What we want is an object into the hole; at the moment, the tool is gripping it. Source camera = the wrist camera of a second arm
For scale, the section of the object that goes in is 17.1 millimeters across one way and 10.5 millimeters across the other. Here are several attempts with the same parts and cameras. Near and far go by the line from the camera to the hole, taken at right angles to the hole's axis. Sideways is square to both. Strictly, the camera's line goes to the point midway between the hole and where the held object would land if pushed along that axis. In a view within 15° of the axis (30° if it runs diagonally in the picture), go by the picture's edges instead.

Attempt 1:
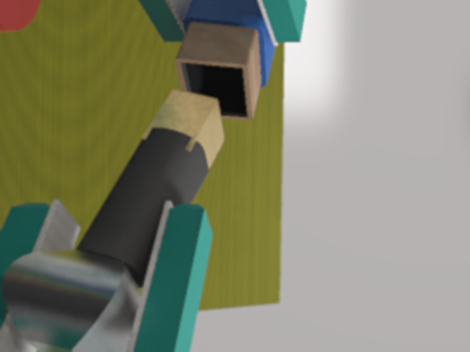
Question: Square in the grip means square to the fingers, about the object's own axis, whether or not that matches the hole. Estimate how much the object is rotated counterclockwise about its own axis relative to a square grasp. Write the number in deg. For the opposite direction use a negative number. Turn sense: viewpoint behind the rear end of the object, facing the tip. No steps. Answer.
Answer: 0
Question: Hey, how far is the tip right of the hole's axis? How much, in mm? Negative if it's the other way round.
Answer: -2
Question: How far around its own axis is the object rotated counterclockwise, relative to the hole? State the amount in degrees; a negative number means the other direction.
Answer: 0
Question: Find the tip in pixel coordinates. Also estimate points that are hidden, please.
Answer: (200, 114)
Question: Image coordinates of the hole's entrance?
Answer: (216, 91)

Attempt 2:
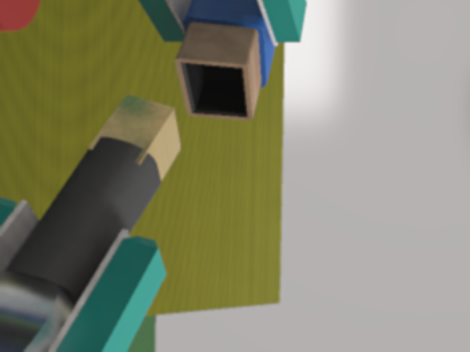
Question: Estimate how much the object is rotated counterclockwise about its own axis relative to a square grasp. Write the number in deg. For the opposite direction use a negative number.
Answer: 0
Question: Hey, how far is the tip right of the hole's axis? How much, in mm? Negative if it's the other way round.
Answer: -11
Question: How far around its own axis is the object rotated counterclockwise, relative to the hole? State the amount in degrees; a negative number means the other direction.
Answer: -4
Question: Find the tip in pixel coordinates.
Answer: (156, 121)
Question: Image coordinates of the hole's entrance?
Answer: (216, 91)

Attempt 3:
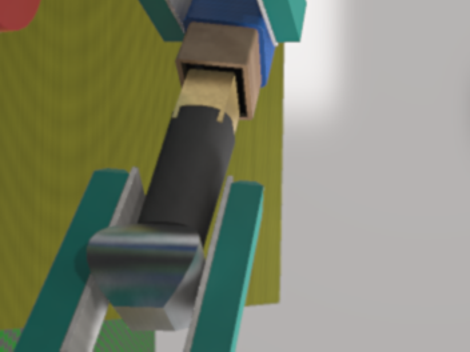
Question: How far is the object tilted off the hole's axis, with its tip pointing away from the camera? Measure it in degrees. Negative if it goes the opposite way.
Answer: 0
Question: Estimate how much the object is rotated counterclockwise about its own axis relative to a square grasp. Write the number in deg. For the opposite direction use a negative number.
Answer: 4
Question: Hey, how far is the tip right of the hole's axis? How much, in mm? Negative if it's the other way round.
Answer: 0
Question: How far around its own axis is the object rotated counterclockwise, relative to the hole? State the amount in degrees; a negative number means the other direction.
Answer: 0
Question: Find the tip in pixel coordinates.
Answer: (216, 91)
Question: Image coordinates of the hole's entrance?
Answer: (216, 91)

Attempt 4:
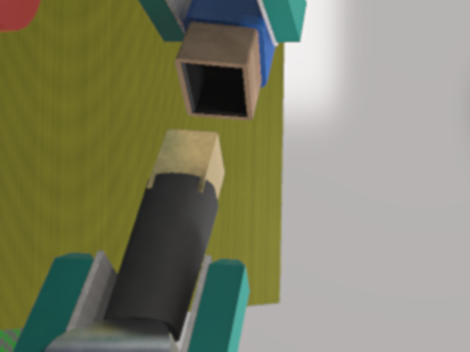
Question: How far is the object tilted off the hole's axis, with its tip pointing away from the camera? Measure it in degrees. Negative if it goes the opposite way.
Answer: 0
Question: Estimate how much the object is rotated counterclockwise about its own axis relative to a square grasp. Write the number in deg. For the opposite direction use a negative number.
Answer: 0
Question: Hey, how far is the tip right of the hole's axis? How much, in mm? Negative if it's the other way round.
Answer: 0
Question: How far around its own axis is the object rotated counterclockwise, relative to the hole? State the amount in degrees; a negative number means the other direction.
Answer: 0
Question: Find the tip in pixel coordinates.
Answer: (198, 150)
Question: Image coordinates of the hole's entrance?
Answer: (216, 91)

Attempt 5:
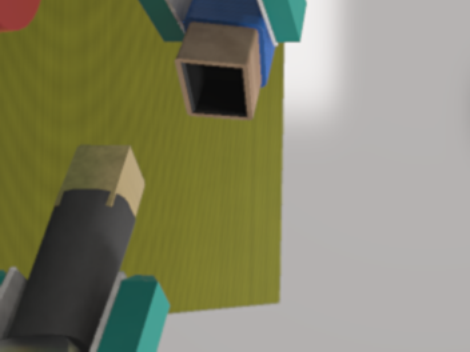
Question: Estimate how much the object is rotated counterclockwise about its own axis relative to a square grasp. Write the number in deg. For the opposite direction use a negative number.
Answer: 0
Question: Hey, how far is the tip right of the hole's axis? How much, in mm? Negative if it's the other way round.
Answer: -16
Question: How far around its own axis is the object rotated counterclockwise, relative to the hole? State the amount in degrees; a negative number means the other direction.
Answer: 0
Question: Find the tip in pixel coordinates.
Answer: (113, 163)
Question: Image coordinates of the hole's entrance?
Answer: (216, 91)
